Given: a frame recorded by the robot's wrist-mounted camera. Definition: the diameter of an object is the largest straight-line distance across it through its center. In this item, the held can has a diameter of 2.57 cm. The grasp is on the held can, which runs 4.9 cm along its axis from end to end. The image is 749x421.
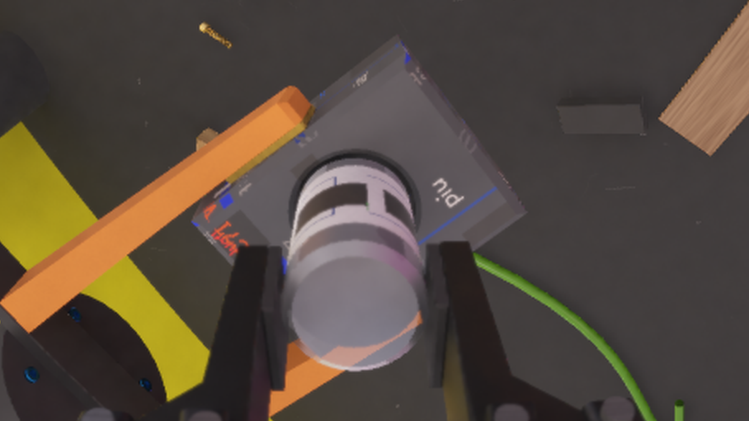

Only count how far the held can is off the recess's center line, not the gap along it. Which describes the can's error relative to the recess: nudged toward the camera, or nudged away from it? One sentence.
It's nudged toward the camera.
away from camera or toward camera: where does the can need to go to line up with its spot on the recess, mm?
away from camera, 1.1 mm
